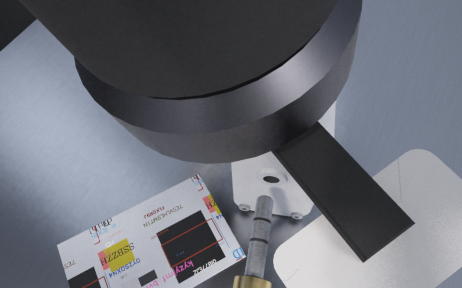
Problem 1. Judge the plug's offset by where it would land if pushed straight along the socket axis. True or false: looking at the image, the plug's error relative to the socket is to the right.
False

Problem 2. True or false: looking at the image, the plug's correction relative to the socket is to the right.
True

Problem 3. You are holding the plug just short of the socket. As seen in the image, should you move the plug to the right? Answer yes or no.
Yes

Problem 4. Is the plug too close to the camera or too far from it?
Too close

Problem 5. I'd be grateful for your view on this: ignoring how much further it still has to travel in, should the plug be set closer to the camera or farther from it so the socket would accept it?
farther

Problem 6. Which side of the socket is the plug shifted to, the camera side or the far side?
The camera side, 3.6 mm.
